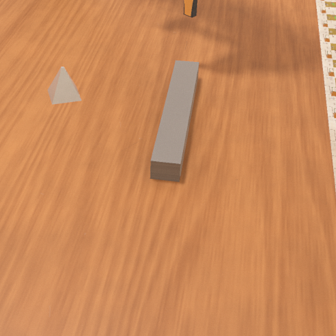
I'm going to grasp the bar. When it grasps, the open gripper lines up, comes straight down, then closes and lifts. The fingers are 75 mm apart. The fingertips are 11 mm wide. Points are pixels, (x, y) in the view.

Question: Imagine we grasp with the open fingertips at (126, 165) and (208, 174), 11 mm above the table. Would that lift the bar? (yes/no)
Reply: yes
